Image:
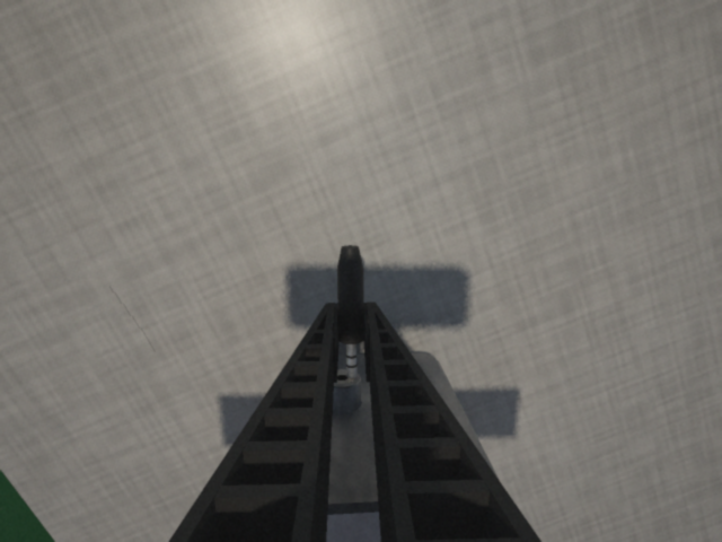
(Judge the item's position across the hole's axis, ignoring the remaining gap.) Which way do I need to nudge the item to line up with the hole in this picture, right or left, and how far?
Left, 3.3 mm
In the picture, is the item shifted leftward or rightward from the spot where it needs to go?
It's shifted rightward.
